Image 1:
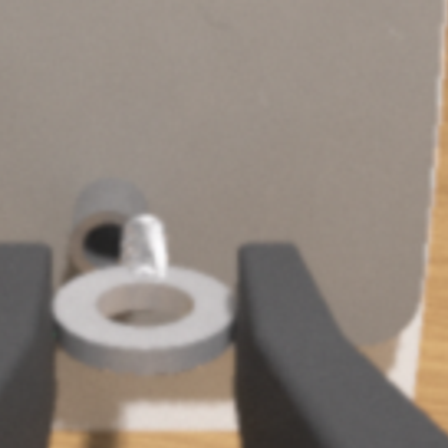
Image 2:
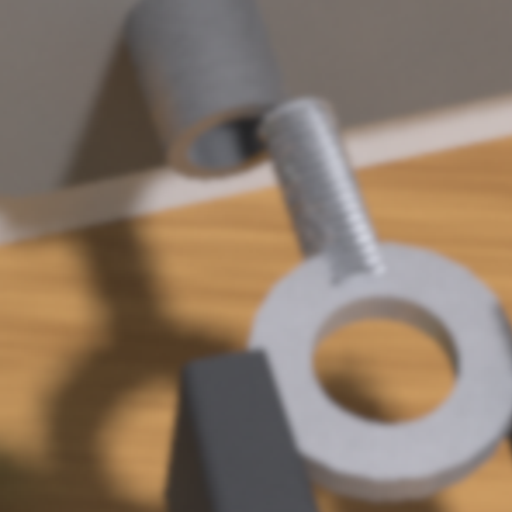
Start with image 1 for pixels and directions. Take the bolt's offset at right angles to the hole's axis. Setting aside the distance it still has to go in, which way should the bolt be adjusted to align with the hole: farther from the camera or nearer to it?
Farther
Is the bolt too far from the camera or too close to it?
Too close to the camera, by 1.9 mm.
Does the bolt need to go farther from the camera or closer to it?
Farther from the camera, by 1.9 mm.
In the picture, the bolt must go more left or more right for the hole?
More left
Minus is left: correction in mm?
-4.7 mm
